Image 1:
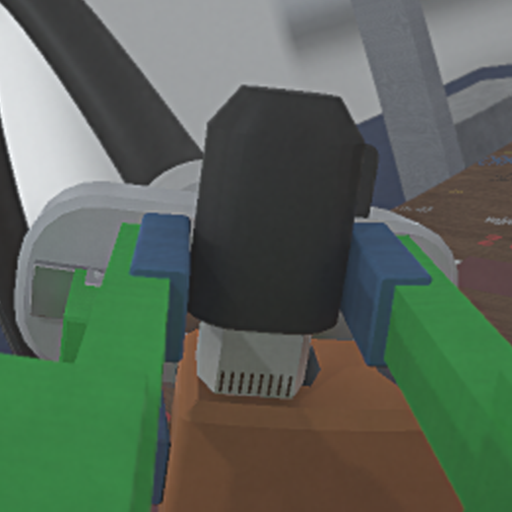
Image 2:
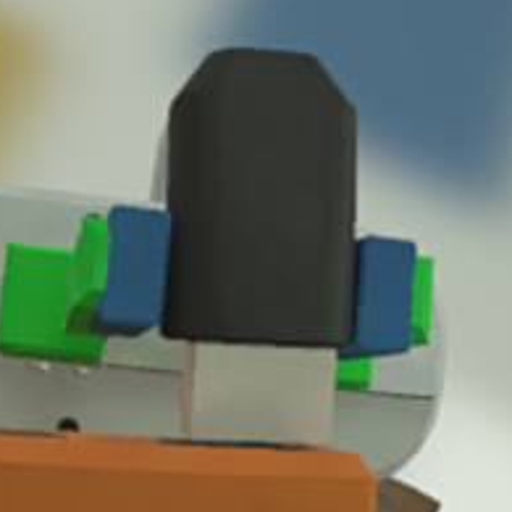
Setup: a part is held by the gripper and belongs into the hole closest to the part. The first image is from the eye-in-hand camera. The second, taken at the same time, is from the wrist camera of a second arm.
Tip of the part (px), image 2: (247,436)
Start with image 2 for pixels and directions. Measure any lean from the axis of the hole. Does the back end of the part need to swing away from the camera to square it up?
Yes
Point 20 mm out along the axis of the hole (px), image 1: (288,251)
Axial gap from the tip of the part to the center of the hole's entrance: 0.7 mm
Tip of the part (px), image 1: (249,376)
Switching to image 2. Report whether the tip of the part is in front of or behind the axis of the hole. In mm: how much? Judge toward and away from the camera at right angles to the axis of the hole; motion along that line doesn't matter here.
7.4 mm behind
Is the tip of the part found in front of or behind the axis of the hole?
Behind
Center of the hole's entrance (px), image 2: (227,444)
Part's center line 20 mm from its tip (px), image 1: (268,257)
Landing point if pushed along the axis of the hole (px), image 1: (248,380)
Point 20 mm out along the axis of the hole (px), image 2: (236,264)
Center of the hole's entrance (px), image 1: (268,362)
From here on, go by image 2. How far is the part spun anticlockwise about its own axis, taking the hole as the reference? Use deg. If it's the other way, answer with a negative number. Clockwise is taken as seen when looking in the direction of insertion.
0.0
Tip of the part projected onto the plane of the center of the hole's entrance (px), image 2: (247,443)
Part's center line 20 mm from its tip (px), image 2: (258,266)
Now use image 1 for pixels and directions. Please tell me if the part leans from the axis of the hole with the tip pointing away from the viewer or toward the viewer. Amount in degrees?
3.5 degrees toward
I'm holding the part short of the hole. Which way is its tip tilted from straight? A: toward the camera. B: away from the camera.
A
